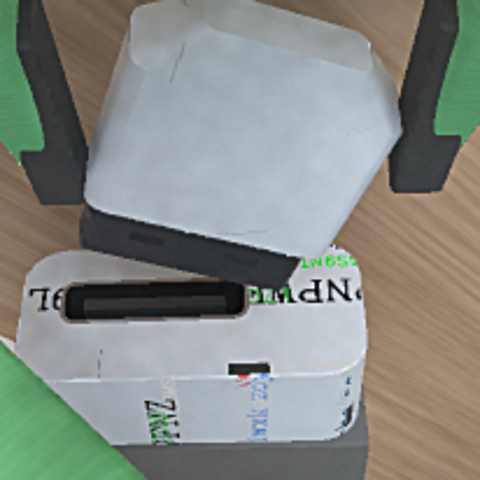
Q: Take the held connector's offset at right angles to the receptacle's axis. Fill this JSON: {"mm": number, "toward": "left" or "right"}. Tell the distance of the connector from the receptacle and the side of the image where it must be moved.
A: {"mm": 5.8, "toward": "left"}
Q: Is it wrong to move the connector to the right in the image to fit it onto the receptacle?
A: Yes
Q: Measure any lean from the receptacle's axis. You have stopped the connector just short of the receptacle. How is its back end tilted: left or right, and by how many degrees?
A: Right, 22°
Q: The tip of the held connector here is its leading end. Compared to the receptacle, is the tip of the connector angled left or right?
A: Left.
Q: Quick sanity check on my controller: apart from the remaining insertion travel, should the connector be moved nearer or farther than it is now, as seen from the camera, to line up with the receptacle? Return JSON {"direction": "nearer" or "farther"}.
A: {"direction": "farther"}
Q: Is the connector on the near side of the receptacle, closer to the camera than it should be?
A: Yes
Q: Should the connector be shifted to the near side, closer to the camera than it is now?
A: No
